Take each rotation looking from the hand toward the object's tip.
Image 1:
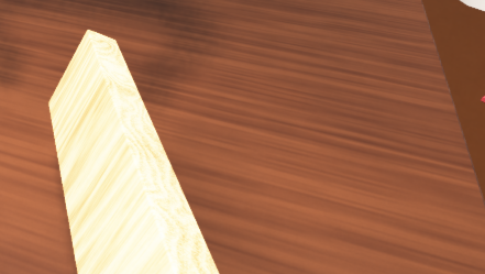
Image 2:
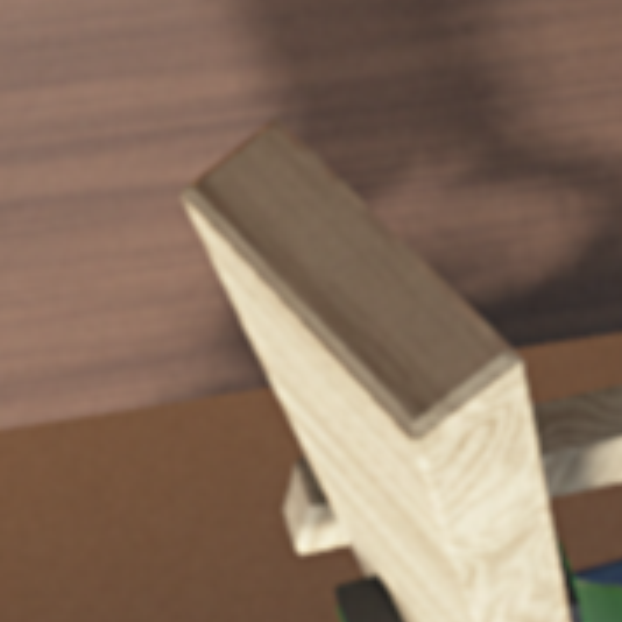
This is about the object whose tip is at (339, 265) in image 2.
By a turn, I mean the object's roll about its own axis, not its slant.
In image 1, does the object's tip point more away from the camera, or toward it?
away

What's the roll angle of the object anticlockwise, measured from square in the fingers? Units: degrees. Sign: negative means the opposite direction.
-22
